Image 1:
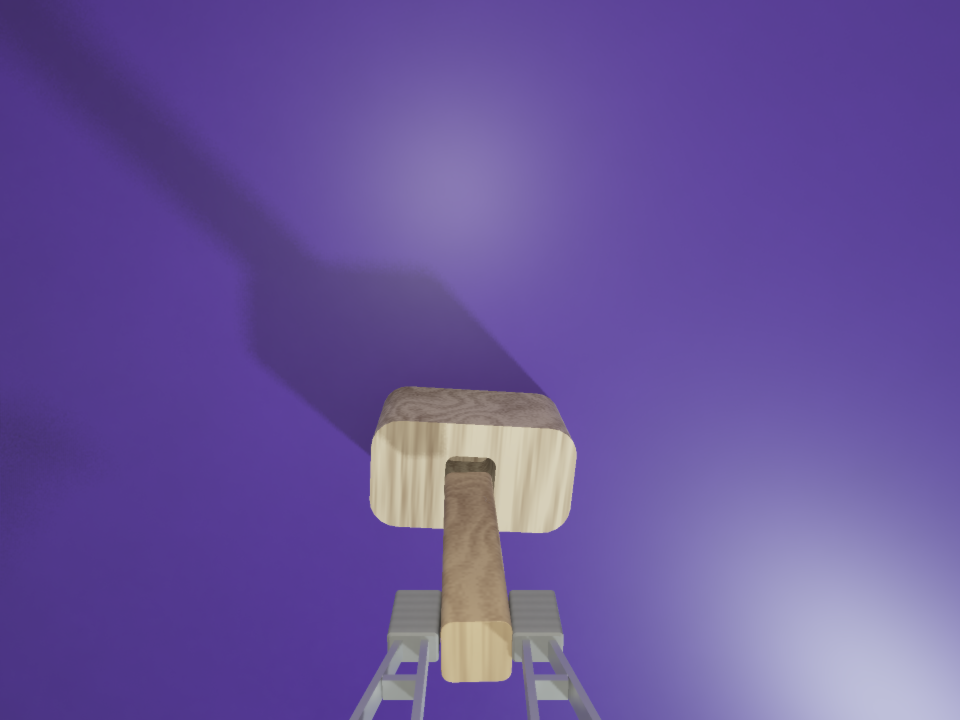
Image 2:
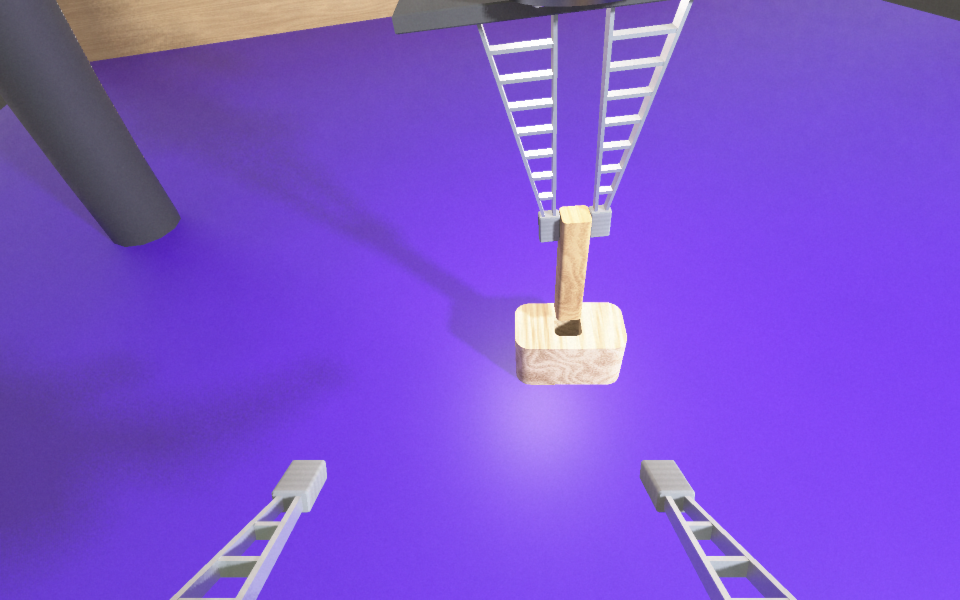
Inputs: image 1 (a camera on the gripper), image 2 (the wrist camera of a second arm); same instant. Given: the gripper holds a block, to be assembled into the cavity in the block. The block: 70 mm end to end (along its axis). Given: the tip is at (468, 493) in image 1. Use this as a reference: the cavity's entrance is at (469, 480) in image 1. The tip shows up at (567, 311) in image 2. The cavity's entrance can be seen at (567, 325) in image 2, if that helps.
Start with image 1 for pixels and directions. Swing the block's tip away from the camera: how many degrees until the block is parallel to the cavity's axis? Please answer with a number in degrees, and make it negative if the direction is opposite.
0
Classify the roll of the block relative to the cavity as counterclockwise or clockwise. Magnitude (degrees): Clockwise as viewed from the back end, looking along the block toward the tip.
Counterclockwise, 4 degrees
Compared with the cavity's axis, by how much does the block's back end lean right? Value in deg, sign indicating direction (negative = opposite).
0
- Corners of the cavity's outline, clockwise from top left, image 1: (446, 455), (496, 458), (492, 504), (443, 501)
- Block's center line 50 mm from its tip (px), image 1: (473, 592)
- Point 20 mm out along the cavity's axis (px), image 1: (471, 509)
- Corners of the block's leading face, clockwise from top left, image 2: (553, 303), (577, 302), (581, 319), (556, 321)
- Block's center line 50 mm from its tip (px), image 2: (572, 245)
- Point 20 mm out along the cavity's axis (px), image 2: (569, 302)
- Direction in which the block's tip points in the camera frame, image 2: [0.07, 0.70, 0.71]
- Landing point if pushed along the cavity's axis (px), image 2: (566, 324)
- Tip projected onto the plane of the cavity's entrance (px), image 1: (467, 477)
